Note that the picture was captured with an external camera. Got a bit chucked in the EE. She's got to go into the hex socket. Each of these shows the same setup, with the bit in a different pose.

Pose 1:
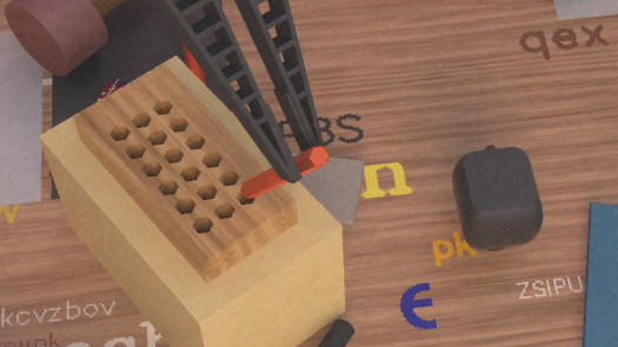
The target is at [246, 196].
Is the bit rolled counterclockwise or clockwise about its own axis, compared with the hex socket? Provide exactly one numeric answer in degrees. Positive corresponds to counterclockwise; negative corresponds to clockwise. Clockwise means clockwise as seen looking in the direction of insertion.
4.3
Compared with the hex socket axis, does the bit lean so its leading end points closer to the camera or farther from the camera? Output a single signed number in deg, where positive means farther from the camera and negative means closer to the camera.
29.0

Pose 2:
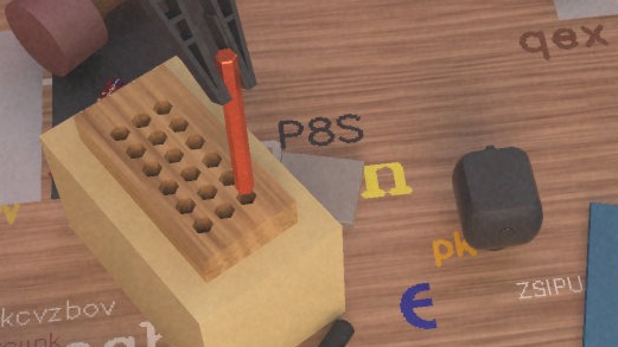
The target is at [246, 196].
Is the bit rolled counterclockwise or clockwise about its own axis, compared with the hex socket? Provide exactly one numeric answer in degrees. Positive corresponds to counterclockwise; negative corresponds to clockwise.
0.0
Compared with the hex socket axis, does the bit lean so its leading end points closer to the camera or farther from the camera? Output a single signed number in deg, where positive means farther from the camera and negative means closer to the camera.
0.0

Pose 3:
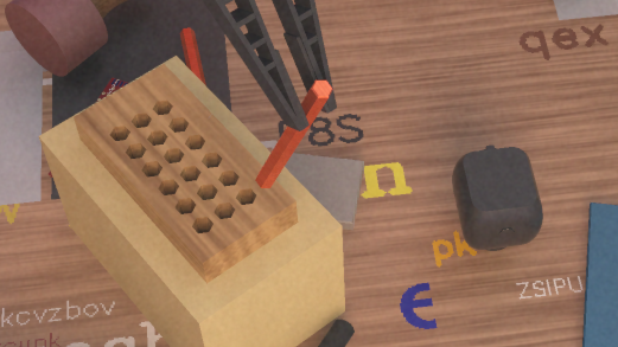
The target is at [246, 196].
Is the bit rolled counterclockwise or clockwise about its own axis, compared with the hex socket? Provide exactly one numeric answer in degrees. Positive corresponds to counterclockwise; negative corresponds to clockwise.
0.0
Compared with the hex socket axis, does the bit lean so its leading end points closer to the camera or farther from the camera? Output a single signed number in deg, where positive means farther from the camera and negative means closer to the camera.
14.2

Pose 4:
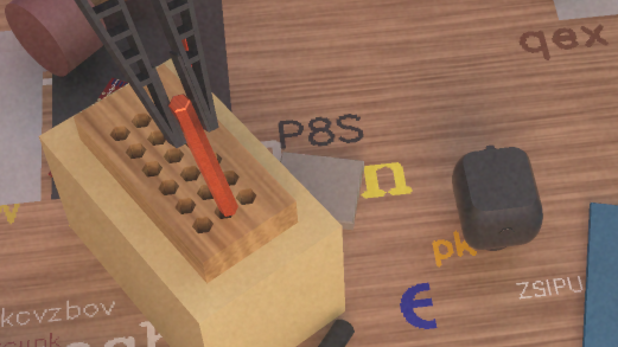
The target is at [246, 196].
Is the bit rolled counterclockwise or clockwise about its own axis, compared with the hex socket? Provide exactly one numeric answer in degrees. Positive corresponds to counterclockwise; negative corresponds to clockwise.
1.1
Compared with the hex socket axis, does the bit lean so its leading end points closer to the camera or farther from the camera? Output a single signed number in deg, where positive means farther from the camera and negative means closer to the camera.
5.4

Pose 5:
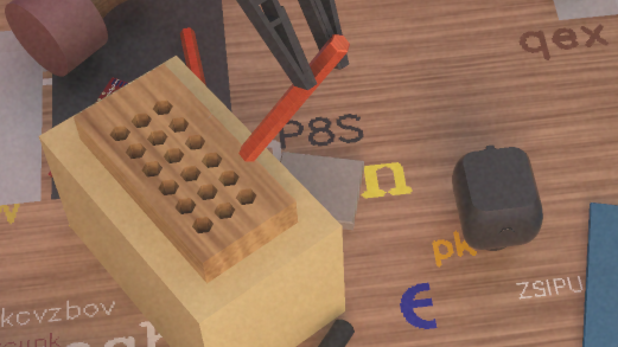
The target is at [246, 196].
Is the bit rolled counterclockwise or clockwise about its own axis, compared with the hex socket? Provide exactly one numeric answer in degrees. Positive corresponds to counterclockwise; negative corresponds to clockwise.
6.3
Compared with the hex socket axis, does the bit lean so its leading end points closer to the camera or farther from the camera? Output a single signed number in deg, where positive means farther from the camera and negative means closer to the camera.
9.9

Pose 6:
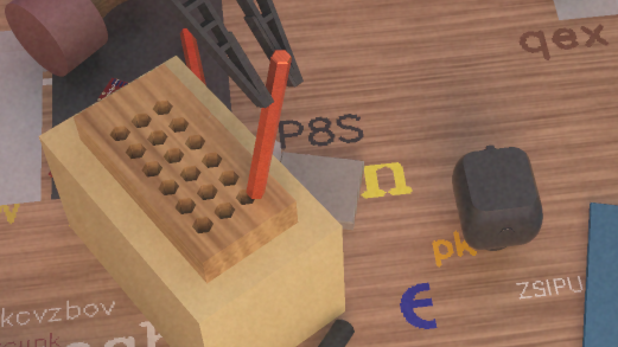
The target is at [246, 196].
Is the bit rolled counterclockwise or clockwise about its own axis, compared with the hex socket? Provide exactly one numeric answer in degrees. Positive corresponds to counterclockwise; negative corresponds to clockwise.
0.0
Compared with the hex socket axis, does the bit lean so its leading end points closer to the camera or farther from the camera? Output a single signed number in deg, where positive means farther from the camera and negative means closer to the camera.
-1.2
